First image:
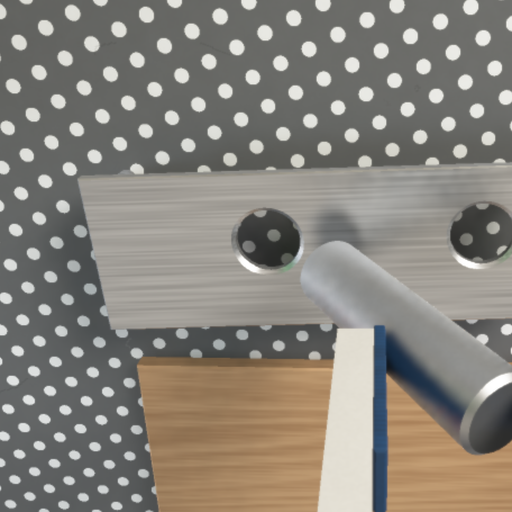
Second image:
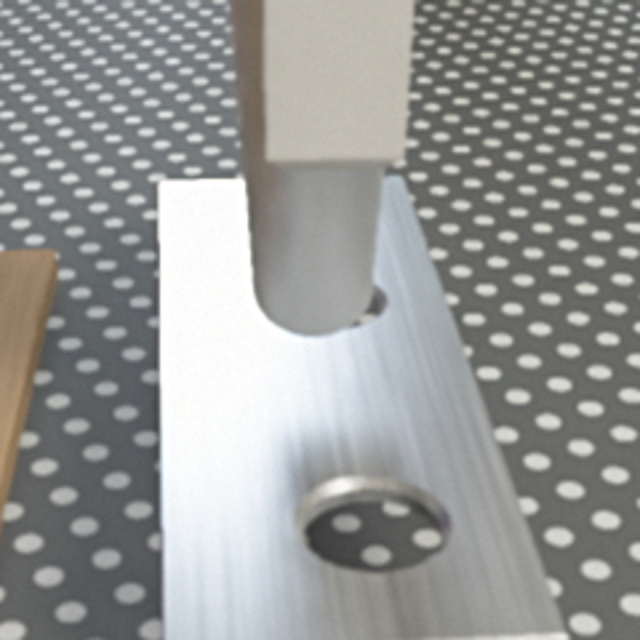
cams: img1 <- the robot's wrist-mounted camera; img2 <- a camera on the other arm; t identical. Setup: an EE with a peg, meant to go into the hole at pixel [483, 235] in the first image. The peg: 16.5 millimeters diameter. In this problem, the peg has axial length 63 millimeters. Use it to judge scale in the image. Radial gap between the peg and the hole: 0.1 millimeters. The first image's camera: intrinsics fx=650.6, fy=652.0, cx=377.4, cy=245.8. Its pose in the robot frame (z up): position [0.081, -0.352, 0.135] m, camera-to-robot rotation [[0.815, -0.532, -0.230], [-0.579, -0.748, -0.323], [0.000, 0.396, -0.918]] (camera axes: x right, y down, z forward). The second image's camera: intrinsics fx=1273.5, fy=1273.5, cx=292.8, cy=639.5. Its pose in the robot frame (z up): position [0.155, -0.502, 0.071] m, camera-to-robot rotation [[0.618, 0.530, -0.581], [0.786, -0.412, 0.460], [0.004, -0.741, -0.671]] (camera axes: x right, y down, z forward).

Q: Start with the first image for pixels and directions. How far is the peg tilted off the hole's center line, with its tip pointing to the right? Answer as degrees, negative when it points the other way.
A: -31
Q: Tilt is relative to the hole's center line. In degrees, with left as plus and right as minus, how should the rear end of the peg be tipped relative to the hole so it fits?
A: +31°
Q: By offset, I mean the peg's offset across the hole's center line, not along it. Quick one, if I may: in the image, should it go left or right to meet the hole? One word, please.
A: right
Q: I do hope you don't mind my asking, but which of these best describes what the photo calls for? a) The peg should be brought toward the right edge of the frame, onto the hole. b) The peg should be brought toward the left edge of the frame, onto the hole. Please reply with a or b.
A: a
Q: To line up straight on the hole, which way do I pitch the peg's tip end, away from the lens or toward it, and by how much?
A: Away from the lens, 6°
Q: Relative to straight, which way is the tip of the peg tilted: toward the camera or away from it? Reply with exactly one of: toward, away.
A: toward
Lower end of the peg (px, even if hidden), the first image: (329,270)
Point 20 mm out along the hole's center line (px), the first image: (496,269)
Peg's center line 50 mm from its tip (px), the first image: (455,378)
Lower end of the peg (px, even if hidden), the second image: (311,288)
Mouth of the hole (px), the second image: (372,522)
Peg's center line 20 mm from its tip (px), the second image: (312,197)
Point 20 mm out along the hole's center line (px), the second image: (380,372)
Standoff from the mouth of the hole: 10 mm
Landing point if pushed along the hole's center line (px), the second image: (310,356)
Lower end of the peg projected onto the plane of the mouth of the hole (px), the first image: (331,253)
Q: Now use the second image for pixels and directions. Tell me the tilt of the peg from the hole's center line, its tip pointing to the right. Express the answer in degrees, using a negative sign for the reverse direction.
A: -1
